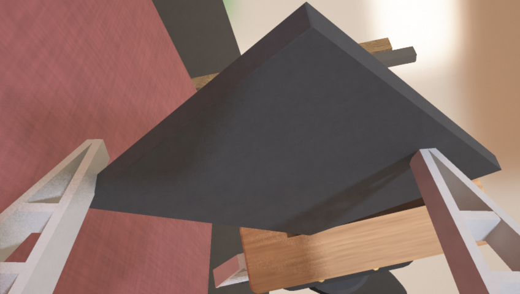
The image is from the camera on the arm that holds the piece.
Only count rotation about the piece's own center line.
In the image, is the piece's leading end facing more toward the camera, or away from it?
away
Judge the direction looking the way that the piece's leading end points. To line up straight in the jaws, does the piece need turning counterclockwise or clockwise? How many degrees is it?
12 degrees clockwise
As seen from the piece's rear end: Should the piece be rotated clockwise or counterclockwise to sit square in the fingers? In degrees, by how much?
12 degrees clockwise
